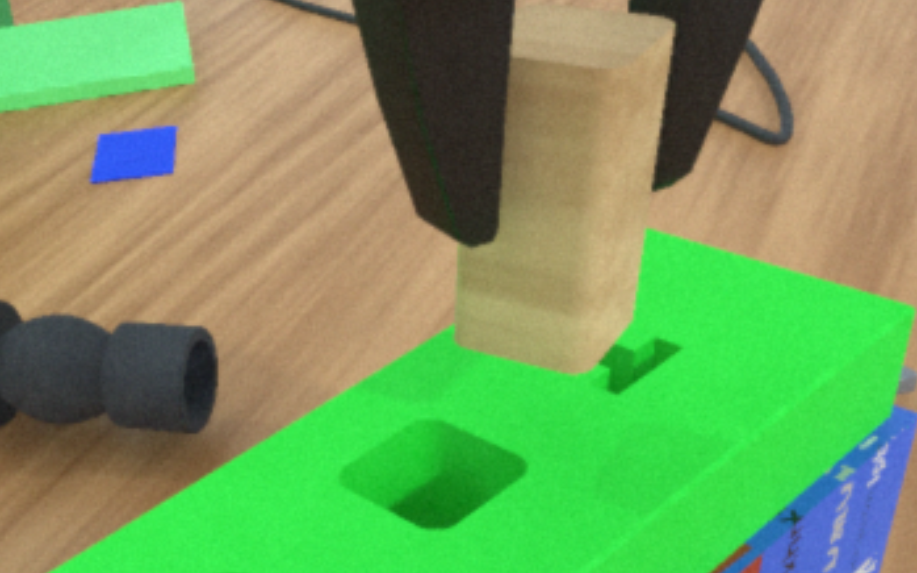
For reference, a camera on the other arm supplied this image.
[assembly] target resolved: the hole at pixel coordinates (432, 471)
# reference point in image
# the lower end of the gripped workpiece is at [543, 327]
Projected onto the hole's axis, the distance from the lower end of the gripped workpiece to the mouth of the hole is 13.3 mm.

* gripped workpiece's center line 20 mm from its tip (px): [560, 148]
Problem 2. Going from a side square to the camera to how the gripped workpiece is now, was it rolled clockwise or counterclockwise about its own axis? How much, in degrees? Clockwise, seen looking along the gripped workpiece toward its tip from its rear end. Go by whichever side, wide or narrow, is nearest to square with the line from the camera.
21 degrees clockwise
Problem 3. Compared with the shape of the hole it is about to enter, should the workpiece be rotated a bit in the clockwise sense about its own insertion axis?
Yes
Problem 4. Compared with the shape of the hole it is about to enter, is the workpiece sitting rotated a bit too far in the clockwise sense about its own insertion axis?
No
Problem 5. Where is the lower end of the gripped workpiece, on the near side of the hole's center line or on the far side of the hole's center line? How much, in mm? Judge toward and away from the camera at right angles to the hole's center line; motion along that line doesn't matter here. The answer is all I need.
8 mm to the far side
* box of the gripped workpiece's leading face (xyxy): [445, 282, 639, 378]
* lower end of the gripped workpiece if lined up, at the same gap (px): [428, 370]
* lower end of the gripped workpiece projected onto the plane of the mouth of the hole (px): [540, 428]
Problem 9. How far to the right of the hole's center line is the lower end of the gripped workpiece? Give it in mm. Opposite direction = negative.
12
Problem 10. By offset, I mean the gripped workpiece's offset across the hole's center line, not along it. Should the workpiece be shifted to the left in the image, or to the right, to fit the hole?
It should be shifted to the left.
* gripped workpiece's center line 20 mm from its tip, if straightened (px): [549, 150]
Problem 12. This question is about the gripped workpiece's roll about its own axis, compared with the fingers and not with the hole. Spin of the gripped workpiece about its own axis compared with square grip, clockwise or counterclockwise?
counterclockwise
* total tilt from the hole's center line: 3 degrees
